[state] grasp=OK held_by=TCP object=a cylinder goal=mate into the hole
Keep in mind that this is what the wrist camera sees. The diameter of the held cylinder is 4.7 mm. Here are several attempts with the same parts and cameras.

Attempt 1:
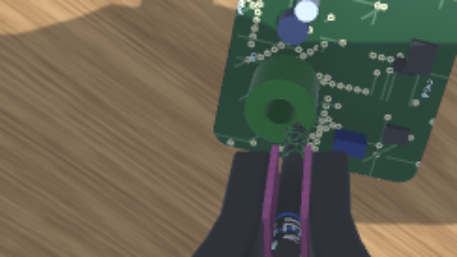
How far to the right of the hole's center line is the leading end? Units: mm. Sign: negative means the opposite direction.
+4.1

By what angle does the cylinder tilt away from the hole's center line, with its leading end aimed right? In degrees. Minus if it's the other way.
-2

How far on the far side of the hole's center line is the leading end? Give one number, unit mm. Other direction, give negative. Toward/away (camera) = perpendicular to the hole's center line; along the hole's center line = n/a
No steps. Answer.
-3.3

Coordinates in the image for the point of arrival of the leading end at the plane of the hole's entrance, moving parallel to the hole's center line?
(300, 103)

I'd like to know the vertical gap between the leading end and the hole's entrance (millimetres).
9.9

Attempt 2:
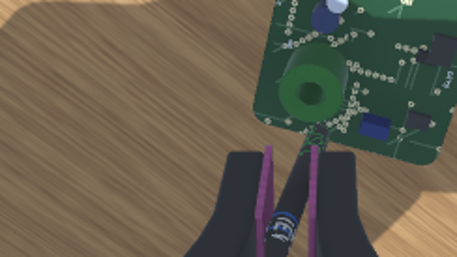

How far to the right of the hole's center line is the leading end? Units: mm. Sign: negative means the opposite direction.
+4.5

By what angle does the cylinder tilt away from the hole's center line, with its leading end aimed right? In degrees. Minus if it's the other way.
+4

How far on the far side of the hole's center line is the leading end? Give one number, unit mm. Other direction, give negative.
-8.2

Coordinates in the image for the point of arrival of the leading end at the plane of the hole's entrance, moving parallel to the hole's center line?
(336, 71)

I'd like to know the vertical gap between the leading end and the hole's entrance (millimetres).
25.4

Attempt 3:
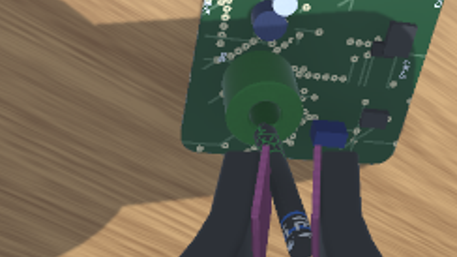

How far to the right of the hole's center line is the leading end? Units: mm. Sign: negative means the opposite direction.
-0.9

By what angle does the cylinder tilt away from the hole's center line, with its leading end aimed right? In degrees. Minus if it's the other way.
-4

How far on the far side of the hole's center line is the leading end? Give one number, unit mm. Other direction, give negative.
+2.0

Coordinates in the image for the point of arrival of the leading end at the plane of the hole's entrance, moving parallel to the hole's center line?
(262, 124)

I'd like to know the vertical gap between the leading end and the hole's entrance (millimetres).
1.1

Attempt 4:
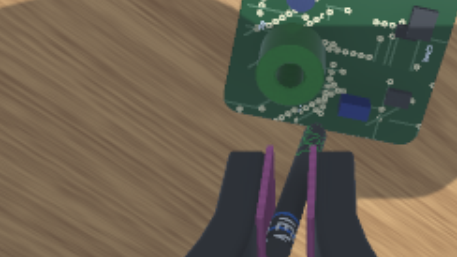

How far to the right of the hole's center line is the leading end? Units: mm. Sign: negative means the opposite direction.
+6.8

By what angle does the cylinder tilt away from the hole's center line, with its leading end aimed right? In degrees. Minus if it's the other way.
+9

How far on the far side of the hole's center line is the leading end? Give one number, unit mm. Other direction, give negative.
+0.5

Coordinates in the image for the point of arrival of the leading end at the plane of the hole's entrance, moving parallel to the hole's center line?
(319, 80)

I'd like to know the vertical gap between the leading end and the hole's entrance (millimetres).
20.3

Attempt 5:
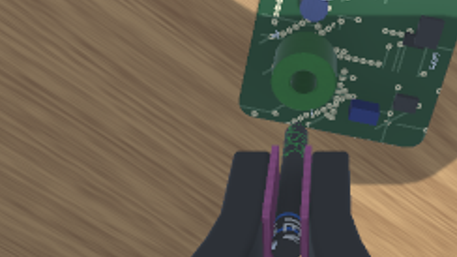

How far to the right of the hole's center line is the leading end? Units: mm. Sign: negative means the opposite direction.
-0.6

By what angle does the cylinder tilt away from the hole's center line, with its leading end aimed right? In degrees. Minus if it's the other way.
0

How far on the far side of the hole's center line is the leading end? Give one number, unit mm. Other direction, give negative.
-4.2

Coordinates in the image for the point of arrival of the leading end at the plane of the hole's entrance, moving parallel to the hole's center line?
(302, 67)

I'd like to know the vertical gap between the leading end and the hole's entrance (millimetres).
26.7

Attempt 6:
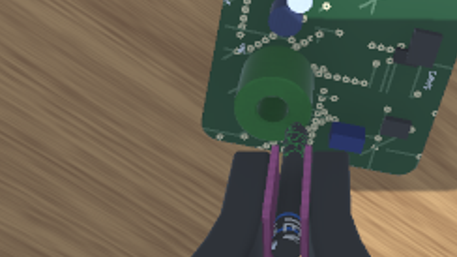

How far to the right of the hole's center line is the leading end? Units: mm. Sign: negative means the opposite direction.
+5.4

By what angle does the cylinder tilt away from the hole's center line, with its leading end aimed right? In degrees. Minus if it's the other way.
0

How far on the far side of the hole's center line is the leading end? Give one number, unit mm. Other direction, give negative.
+2.7

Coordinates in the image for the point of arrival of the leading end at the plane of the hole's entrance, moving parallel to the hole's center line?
(297, 124)

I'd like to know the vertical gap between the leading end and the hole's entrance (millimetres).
0.6

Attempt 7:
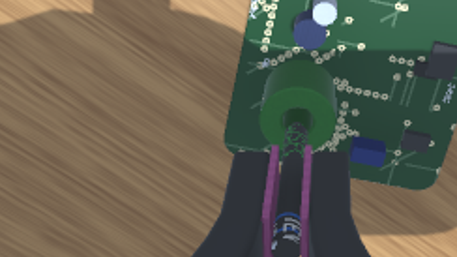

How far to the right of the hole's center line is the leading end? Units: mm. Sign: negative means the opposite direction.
0.0

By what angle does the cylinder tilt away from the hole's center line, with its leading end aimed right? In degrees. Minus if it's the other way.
0

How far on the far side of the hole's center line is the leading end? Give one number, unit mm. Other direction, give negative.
0.0

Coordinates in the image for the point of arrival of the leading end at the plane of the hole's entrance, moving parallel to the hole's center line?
(297, 121)

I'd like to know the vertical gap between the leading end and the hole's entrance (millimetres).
1.9

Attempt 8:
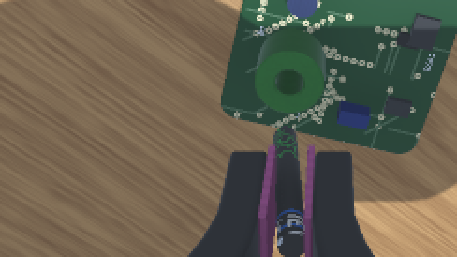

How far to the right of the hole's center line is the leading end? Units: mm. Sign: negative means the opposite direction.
+0.2

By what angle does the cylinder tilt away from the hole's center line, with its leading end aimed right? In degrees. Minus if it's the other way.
-5

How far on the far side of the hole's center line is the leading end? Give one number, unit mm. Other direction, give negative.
+1.6

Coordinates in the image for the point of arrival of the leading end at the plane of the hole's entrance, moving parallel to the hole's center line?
(289, 90)

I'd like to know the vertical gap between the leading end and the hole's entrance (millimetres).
17.0
